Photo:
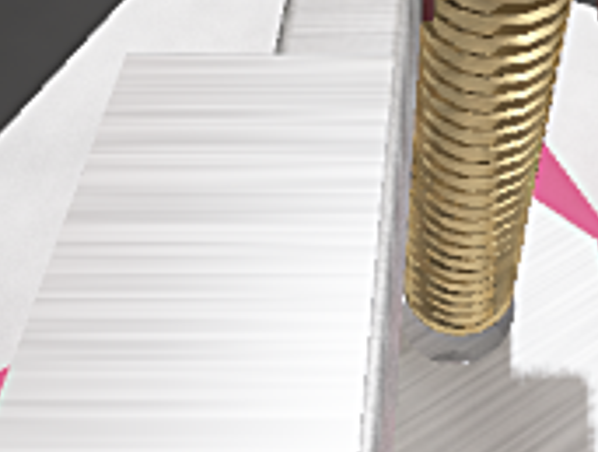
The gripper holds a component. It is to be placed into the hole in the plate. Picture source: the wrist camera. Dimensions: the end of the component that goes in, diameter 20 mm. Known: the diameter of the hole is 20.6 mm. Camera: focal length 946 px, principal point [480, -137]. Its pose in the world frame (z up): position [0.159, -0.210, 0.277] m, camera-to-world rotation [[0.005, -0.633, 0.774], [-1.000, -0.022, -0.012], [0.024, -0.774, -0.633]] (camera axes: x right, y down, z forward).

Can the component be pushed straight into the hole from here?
No. Tilt the component's tail end 3° left, pivoting on its lower end. Shift the component 2 mm closer to the camera. Then guide it straight in.

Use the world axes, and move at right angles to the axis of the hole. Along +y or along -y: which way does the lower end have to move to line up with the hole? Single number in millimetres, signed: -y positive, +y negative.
0

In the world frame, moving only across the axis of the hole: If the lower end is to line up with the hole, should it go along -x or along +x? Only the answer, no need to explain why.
-x

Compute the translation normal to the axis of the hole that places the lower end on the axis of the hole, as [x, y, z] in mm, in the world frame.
[-2.1, 0.1, 0.0]

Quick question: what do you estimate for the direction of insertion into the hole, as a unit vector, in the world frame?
[0.00, 0.00, -1.00]

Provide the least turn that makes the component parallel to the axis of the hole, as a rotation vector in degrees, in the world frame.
[-3, 1, 0]

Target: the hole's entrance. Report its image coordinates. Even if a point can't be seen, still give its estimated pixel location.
[456, 303]

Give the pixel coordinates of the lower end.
[457, 280]

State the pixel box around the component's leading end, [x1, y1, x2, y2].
[406, 232, 509, 333]

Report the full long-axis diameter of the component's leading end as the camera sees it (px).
104 px

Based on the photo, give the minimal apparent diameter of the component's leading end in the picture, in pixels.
101 px

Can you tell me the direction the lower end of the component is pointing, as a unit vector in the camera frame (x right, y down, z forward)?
[-0.08, 0.76, 0.64]

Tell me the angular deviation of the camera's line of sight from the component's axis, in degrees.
26°

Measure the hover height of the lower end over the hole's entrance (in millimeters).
4 mm

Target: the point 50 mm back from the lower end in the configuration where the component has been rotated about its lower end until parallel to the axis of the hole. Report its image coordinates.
[461, 103]

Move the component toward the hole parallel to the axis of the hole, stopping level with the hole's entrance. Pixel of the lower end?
[457, 291]

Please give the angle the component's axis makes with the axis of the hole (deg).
3°
